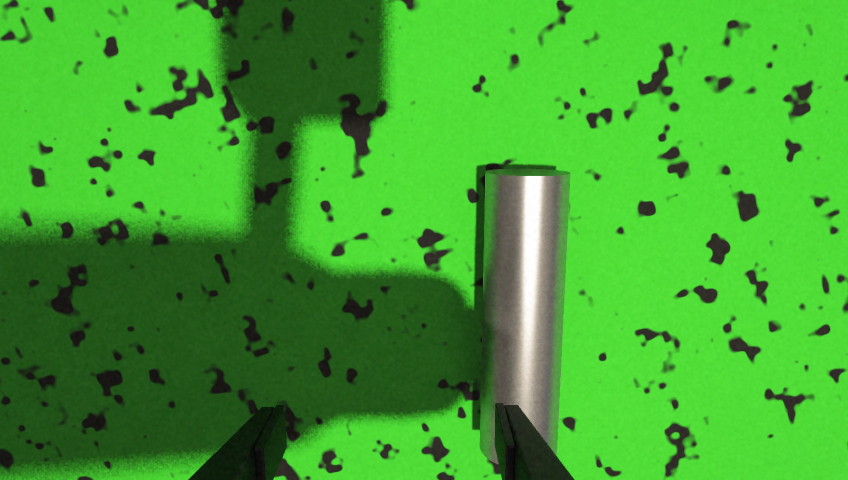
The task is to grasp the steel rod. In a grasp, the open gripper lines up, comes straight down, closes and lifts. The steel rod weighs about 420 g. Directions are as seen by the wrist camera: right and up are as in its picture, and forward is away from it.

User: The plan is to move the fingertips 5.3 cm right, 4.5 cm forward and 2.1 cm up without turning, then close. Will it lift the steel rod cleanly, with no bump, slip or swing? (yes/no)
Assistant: yes

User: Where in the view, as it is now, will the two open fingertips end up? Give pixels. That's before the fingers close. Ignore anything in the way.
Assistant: (469, 323) and (633, 322)

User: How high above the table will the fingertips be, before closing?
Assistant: 0.9 cm
